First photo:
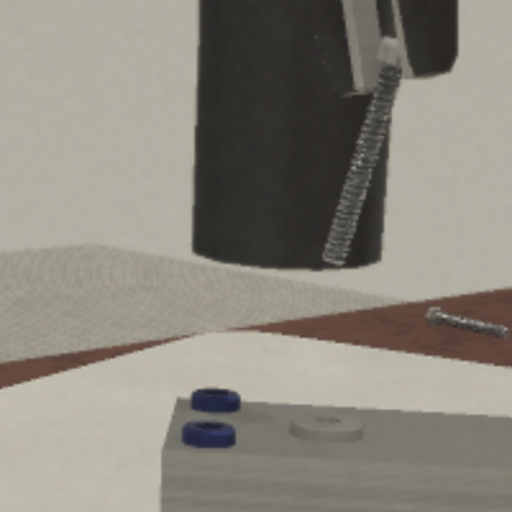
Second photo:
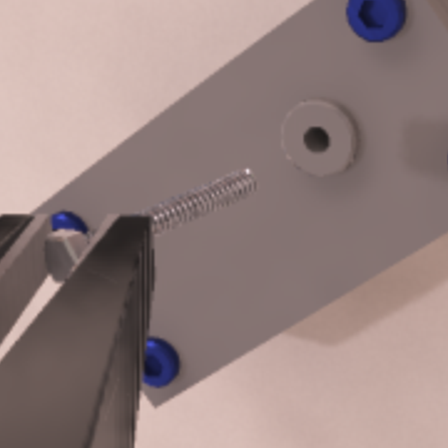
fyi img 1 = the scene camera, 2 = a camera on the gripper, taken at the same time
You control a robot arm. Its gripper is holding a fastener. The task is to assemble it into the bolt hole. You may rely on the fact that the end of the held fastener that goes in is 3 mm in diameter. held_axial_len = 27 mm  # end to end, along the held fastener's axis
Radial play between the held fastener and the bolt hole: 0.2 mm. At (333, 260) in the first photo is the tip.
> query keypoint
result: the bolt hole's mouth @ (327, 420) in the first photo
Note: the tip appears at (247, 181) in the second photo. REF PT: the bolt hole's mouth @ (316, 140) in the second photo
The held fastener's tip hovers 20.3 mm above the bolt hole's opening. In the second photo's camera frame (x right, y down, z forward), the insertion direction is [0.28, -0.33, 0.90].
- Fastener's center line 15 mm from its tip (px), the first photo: (369, 143)
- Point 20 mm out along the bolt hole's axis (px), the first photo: (338, 262)
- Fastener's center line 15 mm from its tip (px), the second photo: (149, 223)
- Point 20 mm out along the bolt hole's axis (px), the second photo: (249, 192)
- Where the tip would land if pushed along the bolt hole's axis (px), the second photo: (316, 129)
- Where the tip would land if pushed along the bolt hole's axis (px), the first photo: (322, 421)
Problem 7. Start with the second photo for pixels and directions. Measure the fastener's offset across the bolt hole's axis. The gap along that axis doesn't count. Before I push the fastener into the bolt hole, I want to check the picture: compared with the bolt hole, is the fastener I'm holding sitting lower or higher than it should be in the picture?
higher
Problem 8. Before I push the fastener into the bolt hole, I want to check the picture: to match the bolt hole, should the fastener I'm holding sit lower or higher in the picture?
lower
